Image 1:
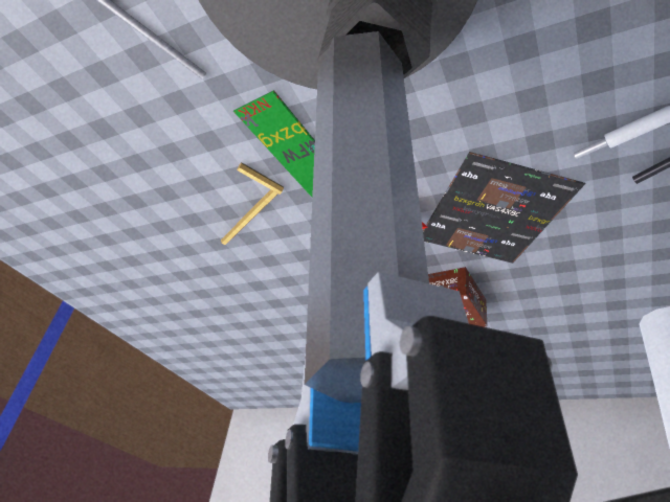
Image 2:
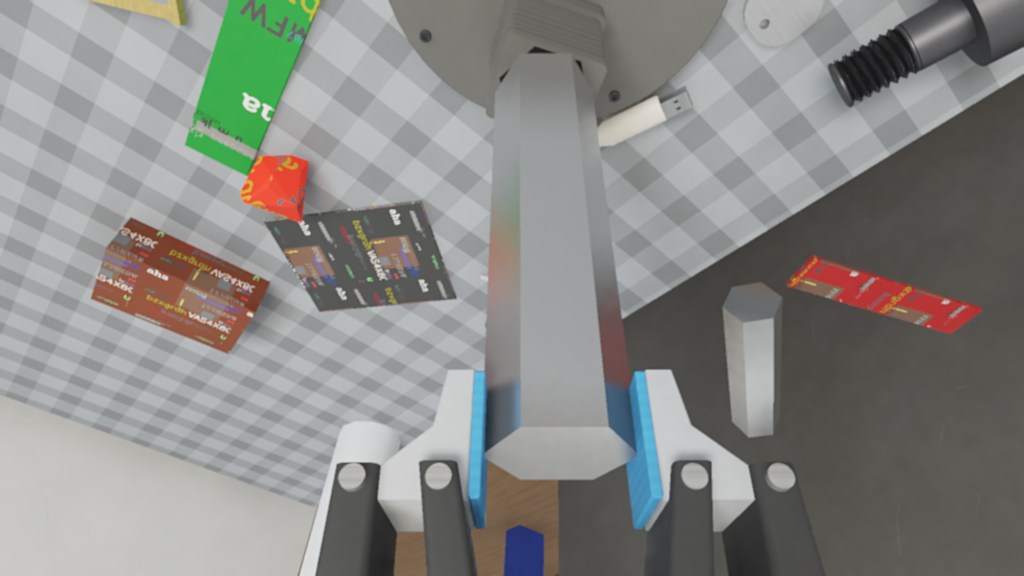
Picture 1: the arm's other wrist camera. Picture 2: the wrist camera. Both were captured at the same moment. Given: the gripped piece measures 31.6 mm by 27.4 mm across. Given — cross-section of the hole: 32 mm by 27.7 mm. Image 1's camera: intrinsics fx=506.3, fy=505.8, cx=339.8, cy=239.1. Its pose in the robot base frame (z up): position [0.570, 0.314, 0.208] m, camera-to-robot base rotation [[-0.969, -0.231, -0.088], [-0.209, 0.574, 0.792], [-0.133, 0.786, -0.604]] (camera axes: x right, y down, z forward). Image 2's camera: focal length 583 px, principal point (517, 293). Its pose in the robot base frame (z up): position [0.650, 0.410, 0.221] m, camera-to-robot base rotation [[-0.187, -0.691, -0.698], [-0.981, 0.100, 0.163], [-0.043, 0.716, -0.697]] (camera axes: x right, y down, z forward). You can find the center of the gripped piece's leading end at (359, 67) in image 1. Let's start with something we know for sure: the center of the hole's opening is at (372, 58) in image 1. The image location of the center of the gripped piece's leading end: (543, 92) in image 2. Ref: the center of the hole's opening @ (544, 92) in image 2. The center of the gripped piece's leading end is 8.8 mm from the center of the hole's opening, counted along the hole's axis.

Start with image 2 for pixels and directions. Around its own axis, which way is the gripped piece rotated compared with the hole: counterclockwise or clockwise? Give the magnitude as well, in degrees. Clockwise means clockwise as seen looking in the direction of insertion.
17° counterclockwise

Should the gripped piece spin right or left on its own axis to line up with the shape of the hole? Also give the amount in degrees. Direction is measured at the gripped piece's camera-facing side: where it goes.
17° right

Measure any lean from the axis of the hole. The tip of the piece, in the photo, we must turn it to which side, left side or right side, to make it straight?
right

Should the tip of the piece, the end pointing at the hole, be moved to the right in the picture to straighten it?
Yes

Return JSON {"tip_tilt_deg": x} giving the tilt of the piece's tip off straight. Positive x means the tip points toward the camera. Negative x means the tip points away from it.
{"tip_tilt_deg": 7}

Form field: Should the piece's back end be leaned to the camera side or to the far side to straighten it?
The back end should be leaned 7° to the camera side.

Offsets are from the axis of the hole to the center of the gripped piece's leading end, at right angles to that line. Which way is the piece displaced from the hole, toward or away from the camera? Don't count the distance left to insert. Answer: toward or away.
toward

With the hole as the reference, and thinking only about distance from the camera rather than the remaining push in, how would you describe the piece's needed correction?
Further from the camera
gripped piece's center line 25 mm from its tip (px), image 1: (361, 110)
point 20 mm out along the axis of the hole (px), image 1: (367, 89)
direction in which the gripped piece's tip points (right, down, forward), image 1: [0.00, -0.80, 0.60]
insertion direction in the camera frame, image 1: [0.13, -0.79, 0.60]
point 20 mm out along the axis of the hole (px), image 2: (543, 122)
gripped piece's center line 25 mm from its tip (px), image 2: (546, 142)
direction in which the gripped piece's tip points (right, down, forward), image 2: [0.00, -0.80, 0.60]
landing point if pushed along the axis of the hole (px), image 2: (544, 80)
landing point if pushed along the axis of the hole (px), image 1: (362, 54)
